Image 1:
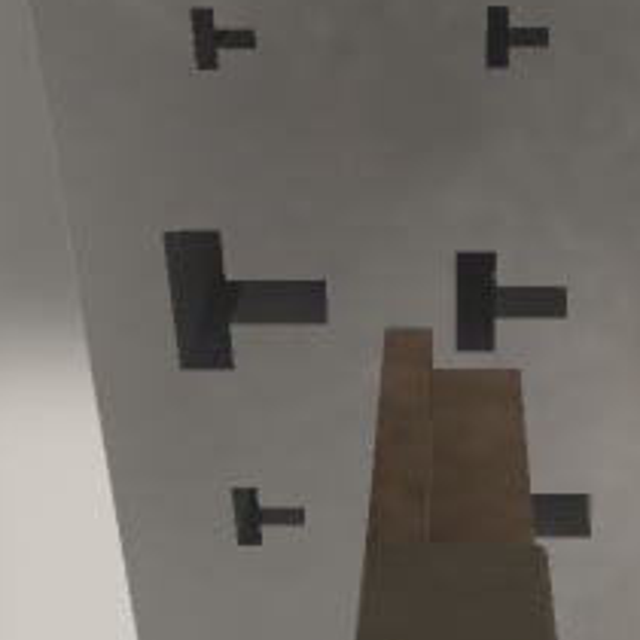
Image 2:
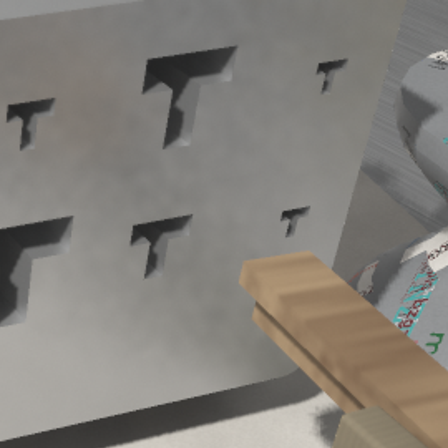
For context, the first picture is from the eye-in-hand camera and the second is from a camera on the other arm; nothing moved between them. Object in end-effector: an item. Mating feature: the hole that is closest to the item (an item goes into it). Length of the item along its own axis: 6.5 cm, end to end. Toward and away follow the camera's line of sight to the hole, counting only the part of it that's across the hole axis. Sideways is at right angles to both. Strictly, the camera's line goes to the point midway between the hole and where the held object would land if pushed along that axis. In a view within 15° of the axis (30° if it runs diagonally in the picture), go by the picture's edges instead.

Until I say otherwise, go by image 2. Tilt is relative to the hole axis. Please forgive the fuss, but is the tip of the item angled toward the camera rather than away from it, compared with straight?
No

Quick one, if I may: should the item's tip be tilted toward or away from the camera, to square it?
Toward

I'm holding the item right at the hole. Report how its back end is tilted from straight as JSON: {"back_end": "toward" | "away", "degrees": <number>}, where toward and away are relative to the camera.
{"back_end": "toward", "degrees": 2}

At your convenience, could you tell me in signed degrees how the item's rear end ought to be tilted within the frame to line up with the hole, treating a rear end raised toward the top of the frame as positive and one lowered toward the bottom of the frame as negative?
+2°

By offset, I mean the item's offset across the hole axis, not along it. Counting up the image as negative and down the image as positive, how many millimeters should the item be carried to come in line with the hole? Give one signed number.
+8.0 mm

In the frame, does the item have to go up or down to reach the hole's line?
It has to go down in the frame.
